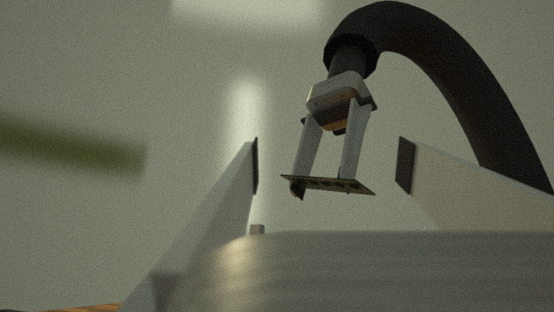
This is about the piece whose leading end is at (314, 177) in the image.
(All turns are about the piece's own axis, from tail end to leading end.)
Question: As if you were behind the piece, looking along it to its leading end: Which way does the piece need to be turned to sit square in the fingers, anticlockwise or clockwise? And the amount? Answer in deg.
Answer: clockwise, 13°
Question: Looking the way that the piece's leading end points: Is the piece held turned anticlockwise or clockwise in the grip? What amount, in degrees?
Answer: anticlockwise, 13°
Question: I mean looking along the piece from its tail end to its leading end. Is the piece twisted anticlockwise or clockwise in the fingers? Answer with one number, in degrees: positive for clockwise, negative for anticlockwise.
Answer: -13
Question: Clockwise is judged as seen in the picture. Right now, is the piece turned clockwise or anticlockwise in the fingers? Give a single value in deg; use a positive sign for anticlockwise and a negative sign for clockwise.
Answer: -13
